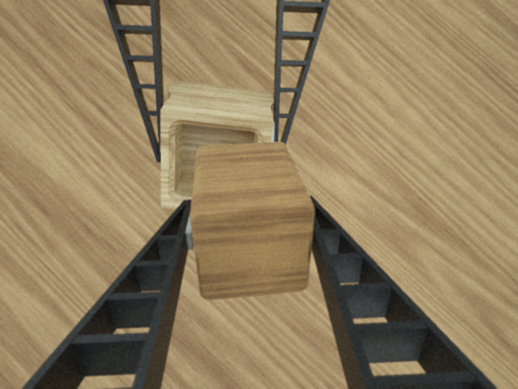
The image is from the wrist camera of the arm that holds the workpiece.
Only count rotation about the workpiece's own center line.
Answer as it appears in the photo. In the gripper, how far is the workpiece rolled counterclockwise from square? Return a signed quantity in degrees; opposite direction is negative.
0
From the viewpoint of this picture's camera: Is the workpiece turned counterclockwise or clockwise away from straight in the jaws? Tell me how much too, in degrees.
0 degrees
